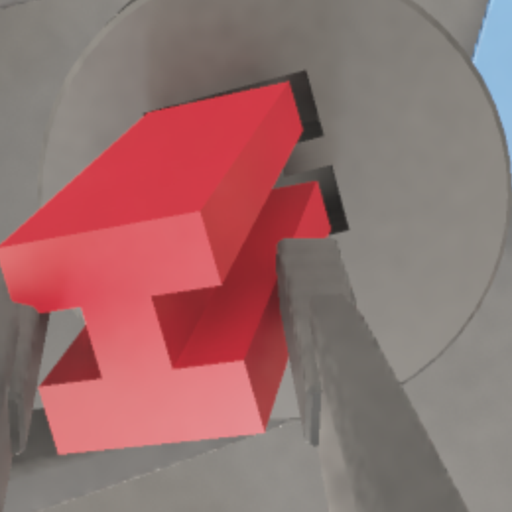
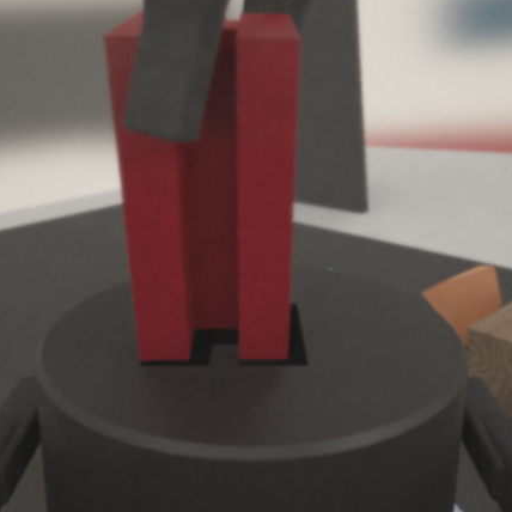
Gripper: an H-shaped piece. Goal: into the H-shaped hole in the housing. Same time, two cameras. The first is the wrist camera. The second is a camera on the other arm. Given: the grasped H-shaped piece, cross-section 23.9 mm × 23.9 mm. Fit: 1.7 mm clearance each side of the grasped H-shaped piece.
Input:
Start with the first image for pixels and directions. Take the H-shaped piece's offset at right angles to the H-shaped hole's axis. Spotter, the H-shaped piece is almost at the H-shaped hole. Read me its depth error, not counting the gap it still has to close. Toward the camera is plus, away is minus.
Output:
+1.5 mm
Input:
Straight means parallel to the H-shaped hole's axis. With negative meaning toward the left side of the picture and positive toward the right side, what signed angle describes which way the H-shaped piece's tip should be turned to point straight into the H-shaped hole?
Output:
-14°
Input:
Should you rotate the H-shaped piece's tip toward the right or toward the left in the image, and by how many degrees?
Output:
Toward the left, 14°
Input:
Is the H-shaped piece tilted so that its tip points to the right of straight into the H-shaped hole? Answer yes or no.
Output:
yes
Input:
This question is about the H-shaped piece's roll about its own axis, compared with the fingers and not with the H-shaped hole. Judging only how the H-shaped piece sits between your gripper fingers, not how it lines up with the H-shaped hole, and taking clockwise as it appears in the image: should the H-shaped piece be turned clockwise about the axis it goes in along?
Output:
Yes
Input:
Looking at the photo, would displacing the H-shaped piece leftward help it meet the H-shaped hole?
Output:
No
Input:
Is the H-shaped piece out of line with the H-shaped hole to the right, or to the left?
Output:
left
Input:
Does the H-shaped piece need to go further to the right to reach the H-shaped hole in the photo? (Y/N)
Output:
Y
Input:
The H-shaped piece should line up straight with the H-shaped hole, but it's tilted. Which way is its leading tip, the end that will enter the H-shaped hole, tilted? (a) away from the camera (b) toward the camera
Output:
b
